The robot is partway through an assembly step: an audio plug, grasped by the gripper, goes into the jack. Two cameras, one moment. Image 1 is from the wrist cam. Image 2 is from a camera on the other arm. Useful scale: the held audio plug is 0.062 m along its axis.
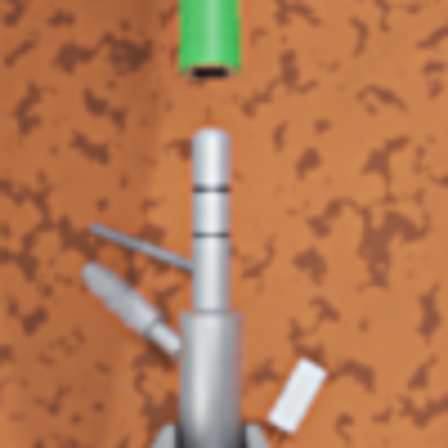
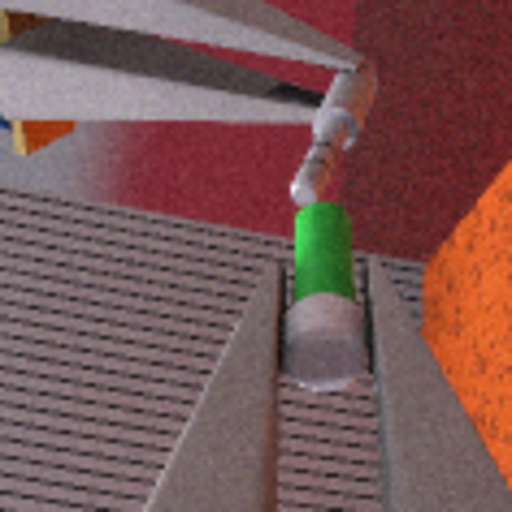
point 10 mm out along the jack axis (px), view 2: (322, 198)
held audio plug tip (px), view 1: (211, 131)
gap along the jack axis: 11.6 mm
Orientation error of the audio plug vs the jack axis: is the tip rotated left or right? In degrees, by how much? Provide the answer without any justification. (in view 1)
0°
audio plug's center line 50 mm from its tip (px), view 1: (210, 432)
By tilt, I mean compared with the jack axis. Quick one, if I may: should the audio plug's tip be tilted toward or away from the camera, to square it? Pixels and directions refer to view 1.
Away
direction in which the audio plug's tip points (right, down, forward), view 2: [-0.21, 0.50, -0.84]
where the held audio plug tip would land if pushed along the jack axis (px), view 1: (211, 65)
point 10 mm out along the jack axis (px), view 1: (210, 128)
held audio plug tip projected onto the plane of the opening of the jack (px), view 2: (304, 225)
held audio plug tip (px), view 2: (304, 195)
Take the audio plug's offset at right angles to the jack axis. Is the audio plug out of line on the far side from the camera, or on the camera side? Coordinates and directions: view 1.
On the camera side, 3.4 mm.
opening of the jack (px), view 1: (210, 72)
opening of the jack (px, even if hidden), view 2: (322, 224)
